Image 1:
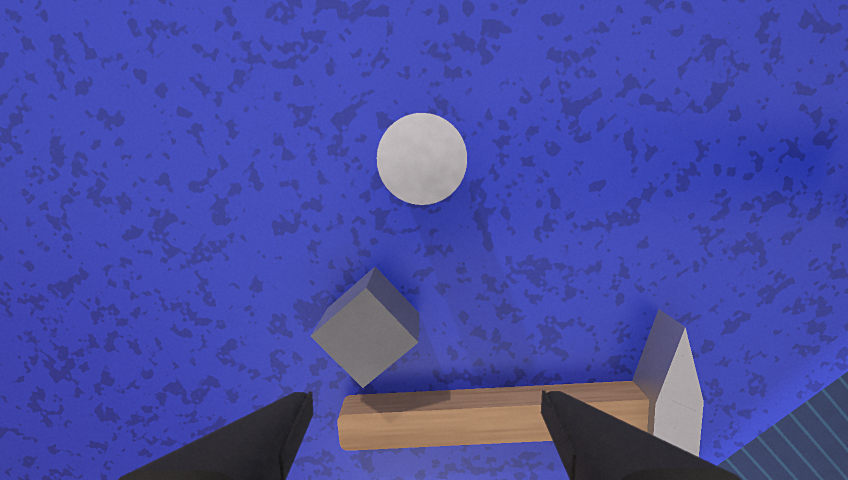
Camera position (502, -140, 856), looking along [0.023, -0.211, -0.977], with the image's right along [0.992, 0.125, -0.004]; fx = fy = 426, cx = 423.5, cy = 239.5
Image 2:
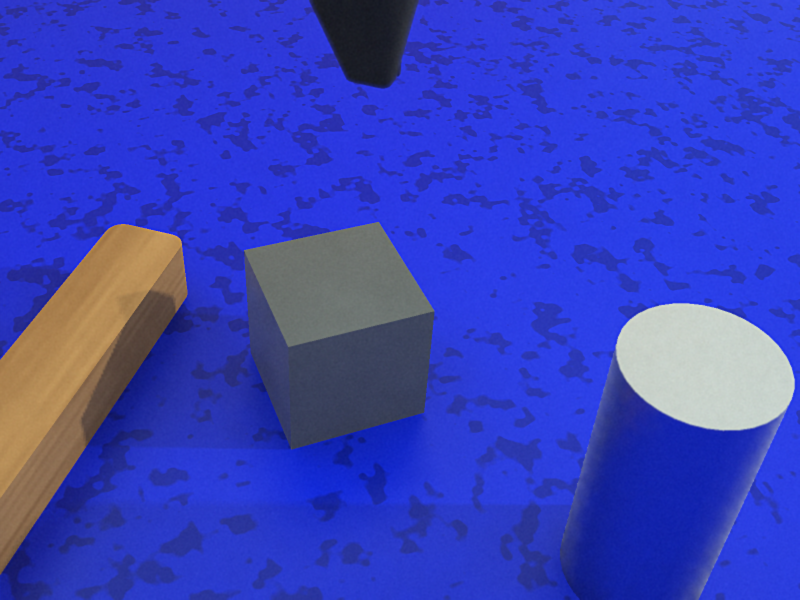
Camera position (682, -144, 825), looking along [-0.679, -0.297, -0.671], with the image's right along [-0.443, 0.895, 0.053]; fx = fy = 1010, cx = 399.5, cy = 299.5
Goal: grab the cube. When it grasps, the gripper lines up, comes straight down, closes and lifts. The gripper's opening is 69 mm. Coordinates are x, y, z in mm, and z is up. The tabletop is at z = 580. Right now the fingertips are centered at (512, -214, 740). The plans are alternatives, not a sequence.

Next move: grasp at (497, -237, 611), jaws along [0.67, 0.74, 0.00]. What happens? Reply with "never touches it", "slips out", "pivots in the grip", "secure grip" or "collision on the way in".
collision on the way in

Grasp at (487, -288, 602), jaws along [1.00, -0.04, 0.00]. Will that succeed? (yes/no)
no

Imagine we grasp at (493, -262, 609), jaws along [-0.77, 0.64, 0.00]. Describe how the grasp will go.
A finger hits the cube on the way in.

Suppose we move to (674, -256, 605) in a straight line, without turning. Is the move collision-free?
Yes

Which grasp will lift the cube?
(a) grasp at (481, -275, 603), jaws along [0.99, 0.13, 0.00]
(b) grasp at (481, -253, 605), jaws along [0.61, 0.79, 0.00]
(b)

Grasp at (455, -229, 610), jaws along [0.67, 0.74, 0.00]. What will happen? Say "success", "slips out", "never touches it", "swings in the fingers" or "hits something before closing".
never touches it

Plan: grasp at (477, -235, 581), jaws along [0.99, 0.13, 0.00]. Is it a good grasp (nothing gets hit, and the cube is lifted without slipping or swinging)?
No.

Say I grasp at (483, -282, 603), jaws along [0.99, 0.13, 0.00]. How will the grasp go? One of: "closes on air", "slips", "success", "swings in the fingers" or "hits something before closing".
slips

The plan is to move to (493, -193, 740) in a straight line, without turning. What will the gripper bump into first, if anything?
Nothing
